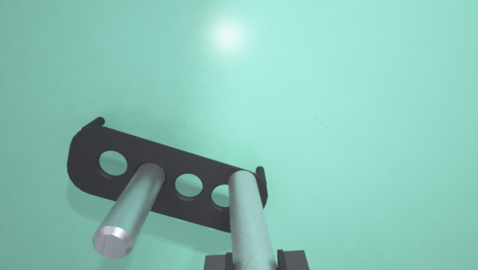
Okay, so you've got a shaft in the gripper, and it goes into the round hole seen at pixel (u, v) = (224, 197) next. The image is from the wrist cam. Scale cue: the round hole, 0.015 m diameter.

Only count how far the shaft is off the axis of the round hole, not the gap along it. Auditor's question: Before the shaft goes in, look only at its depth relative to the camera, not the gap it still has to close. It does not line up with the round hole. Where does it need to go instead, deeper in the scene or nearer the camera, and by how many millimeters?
Deeper in the scene, 10.6 mm

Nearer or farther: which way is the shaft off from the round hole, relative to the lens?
Nearer

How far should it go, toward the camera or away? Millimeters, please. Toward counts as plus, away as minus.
-10.6 mm

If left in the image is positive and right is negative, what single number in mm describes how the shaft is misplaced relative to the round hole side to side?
-8.9 mm

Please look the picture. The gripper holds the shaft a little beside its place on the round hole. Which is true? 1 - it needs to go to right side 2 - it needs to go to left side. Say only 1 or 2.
2

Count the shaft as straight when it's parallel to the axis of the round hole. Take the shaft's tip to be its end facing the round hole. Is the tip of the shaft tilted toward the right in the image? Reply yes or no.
no
